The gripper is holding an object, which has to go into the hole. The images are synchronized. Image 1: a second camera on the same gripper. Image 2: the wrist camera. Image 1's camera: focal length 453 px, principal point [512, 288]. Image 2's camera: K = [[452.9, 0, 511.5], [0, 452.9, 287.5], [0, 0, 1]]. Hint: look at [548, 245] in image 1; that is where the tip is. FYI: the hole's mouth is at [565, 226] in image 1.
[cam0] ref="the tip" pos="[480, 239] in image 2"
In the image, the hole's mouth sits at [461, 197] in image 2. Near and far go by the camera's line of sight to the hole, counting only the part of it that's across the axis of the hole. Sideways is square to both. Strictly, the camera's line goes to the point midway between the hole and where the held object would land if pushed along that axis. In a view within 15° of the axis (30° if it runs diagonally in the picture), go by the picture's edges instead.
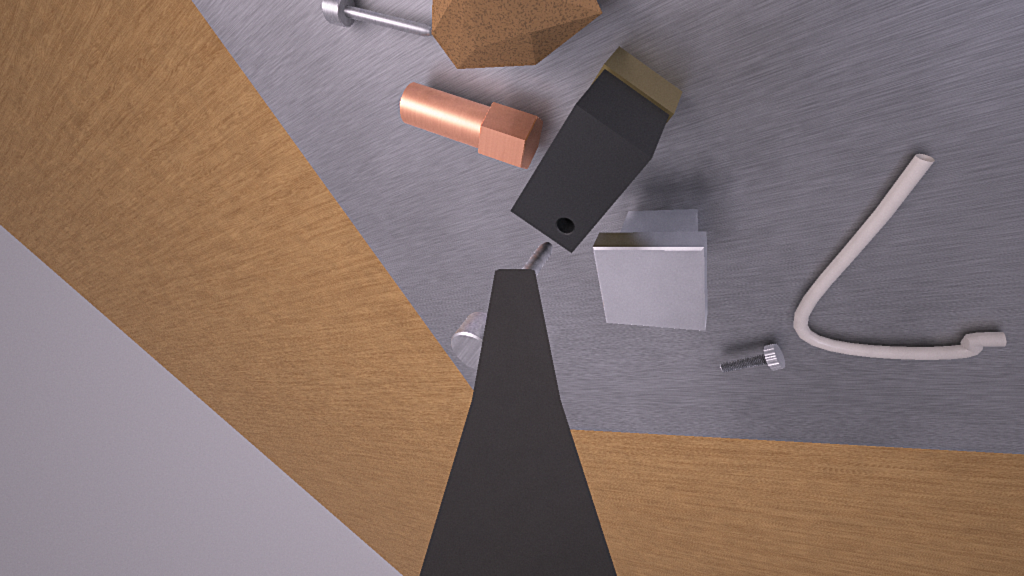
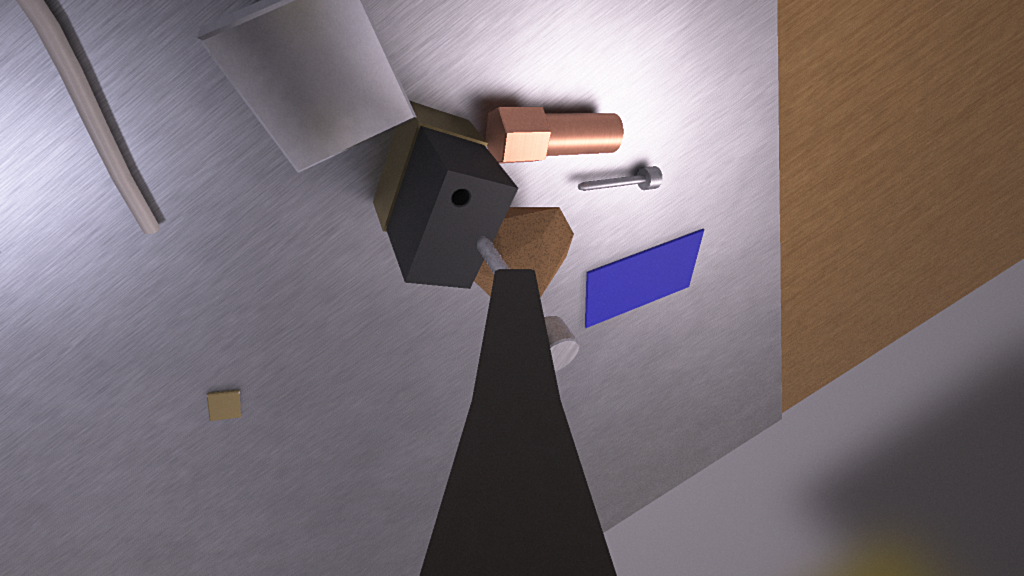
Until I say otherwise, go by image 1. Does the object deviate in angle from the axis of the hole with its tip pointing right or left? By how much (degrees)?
Right, 3°
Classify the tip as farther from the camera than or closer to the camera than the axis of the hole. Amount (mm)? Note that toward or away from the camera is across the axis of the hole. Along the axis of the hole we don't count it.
Closer, 4.6 mm
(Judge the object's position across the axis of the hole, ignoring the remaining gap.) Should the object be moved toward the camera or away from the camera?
away from the camera
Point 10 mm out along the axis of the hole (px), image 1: [557, 239]
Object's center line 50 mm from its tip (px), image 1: [483, 336]
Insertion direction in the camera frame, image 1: [0.38, -0.62, 0.68]
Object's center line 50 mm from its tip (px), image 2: [546, 339]
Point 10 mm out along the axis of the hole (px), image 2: [469, 211]
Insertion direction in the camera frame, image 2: [-0.38, -0.64, 0.67]
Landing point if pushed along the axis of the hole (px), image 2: [462, 208]
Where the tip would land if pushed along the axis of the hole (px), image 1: [565, 215]
